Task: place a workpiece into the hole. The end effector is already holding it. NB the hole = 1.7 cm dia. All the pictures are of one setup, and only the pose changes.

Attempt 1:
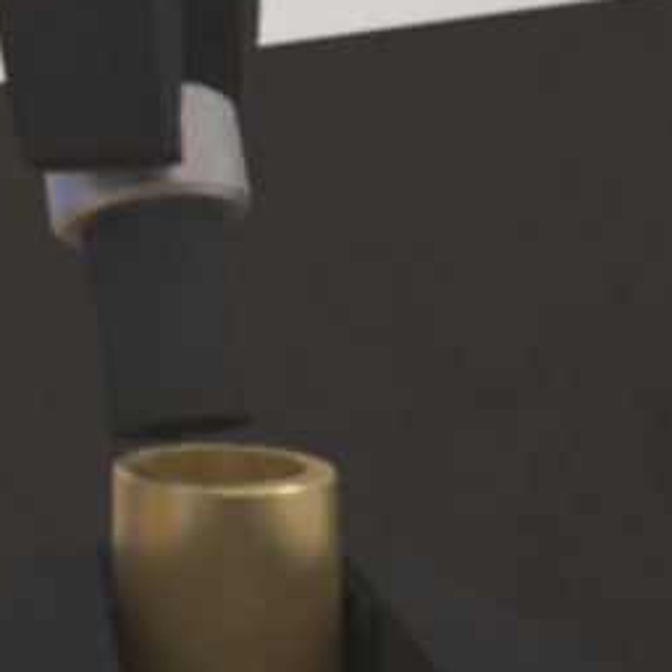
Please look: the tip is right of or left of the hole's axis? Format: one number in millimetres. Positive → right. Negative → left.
-4.2
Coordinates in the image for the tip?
[182, 428]

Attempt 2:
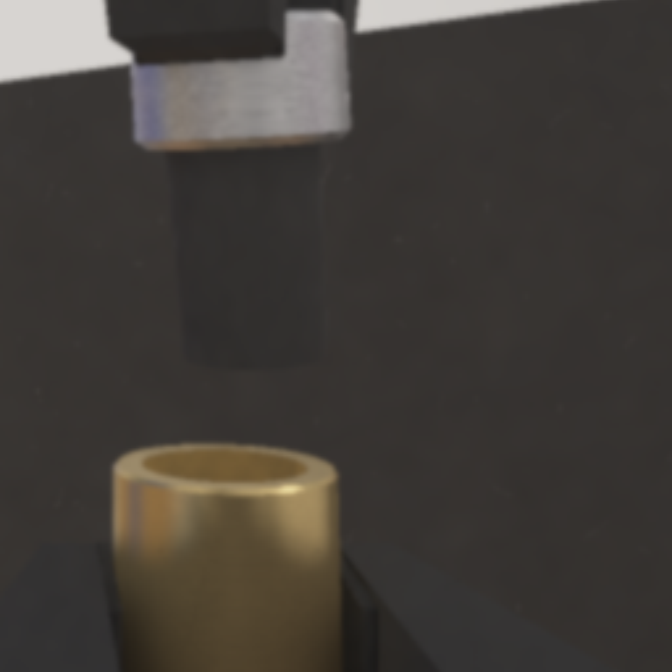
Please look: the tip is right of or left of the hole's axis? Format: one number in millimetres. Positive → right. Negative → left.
3.4
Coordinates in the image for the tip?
[254, 353]

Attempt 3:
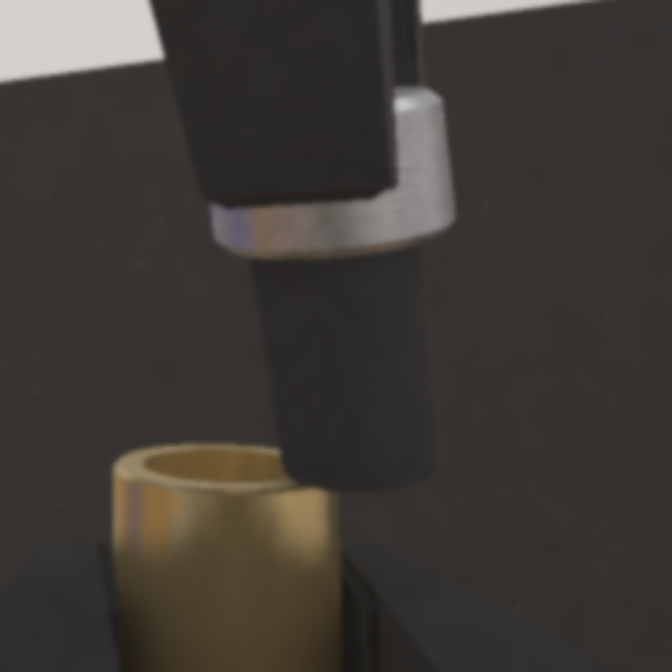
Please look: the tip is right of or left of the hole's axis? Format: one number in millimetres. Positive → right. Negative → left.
13.4
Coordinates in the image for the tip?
[360, 462]

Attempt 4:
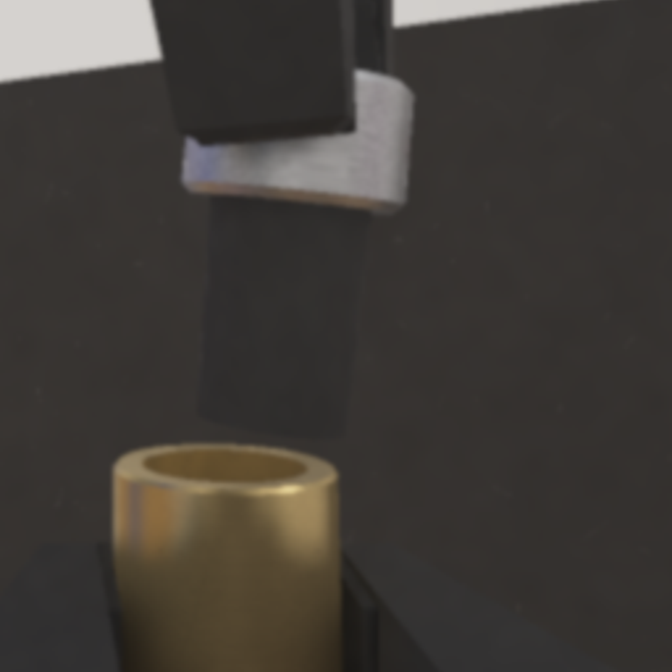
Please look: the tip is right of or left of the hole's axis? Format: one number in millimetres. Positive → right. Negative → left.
4.8
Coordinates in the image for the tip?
[270, 422]

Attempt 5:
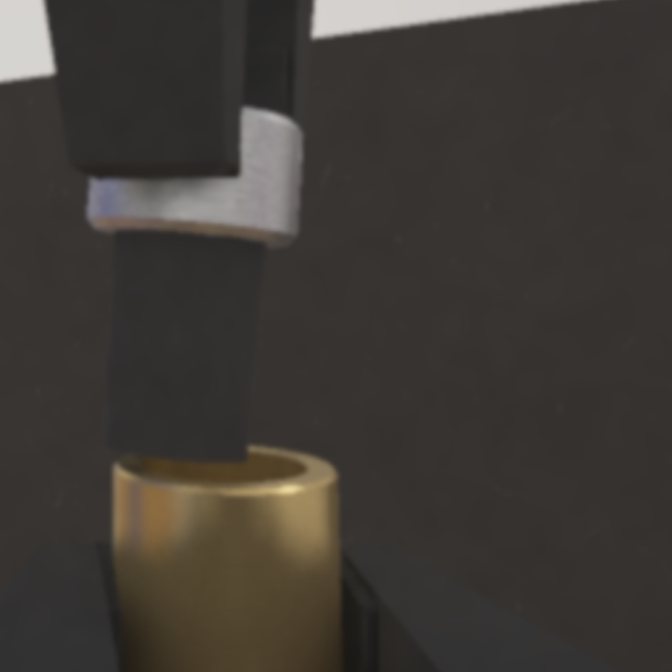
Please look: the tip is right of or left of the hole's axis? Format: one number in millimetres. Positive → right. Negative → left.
-5.0
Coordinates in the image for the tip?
[174, 451]

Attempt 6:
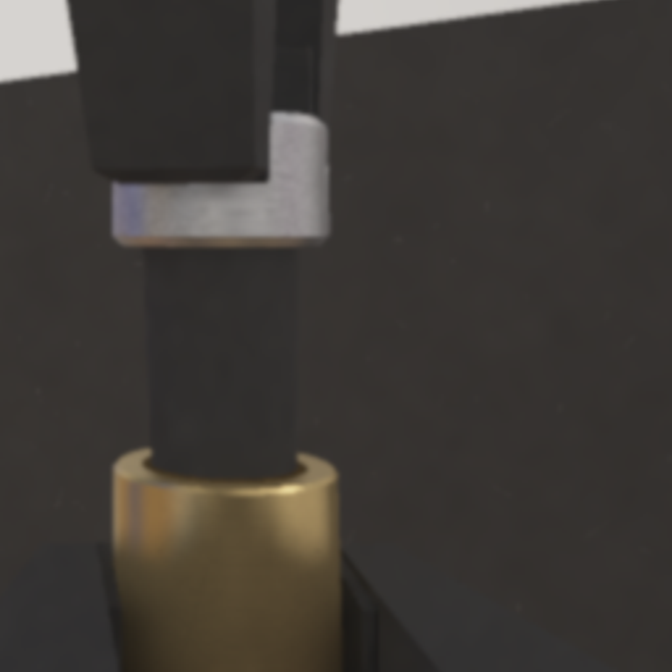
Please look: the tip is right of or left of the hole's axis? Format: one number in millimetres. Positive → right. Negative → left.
0.0
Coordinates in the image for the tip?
[223, 463]

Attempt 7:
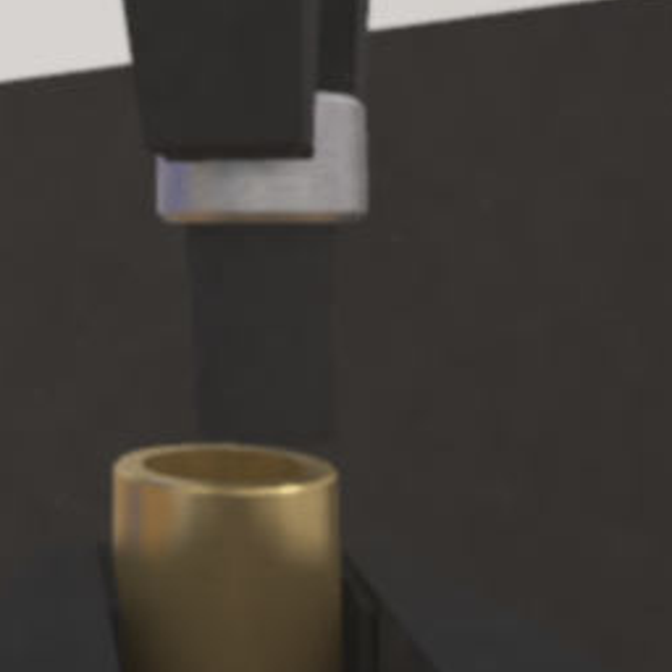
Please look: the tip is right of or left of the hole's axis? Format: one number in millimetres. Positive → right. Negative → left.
4.4
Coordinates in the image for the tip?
[266, 432]

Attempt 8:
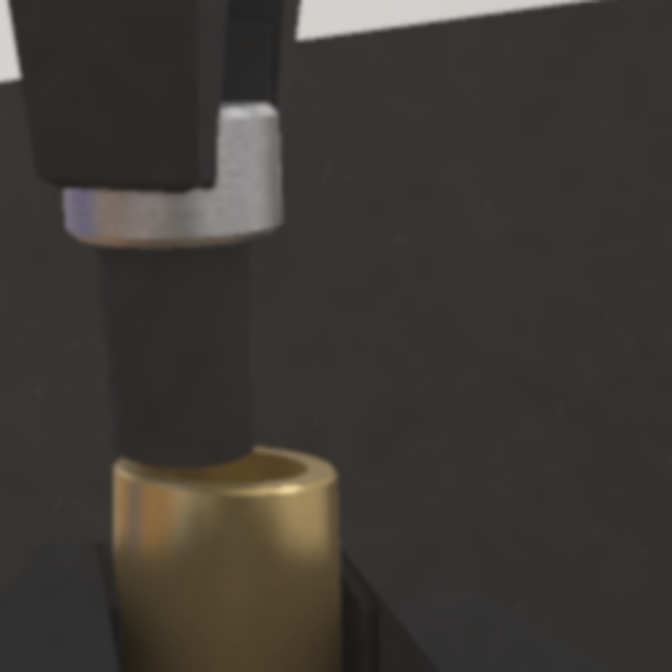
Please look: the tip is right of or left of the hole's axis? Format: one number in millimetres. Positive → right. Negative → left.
-4.2
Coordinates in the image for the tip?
[182, 443]
